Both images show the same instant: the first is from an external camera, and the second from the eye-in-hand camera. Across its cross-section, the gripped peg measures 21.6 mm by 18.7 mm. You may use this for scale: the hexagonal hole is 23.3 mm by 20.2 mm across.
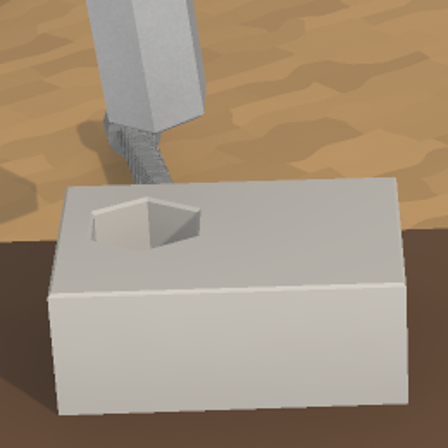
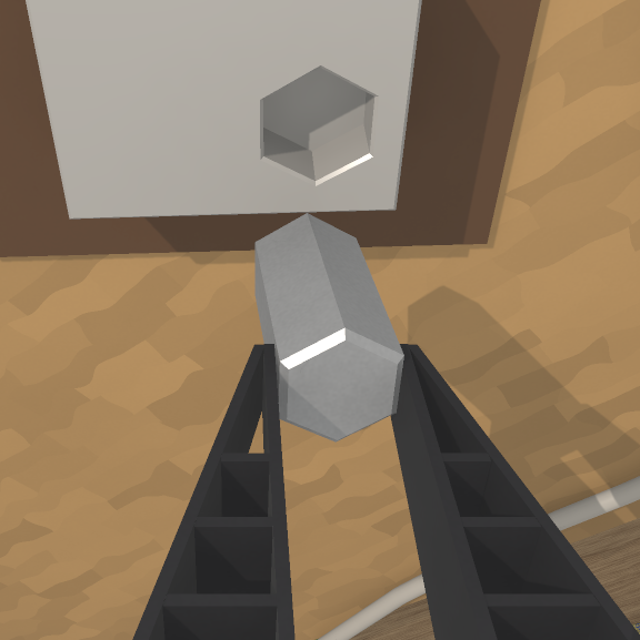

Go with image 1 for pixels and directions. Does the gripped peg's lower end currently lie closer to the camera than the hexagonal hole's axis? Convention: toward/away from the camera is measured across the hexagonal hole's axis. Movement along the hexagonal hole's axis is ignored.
no
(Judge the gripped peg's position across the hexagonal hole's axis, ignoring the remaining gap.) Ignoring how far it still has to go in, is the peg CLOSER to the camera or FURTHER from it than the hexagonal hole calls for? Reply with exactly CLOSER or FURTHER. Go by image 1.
FURTHER
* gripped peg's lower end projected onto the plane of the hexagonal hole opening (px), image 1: (163, 183)
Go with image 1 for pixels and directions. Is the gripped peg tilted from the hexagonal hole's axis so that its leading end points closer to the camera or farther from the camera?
farther
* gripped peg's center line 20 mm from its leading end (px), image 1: (143, 19)
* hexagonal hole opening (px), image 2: (318, 129)
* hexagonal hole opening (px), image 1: (144, 223)
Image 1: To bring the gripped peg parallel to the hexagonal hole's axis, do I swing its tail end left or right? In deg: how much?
right, 5.0°
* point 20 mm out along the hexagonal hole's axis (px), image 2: (326, 190)
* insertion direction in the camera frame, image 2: [0.00, -0.73, 0.68]
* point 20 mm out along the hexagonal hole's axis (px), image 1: (137, 128)
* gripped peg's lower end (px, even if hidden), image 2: (303, 263)
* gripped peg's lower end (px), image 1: (158, 107)
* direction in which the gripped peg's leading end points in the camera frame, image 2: [-0.07, -0.60, 0.80]
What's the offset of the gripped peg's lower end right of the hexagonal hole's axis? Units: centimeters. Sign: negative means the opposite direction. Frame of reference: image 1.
+0.44
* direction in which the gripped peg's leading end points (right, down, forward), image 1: [0.07, 0.75, 0.65]
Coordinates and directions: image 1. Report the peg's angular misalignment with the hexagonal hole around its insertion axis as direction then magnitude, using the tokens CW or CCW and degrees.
CW 1.8
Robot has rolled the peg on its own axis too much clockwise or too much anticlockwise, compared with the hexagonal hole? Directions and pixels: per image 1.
clockwise
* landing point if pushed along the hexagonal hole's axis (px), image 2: (299, 212)
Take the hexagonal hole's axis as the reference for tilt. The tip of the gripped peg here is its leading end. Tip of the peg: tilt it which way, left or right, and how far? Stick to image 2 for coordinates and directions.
5.6° to the right
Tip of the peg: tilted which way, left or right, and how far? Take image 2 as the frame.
5.6° to the left
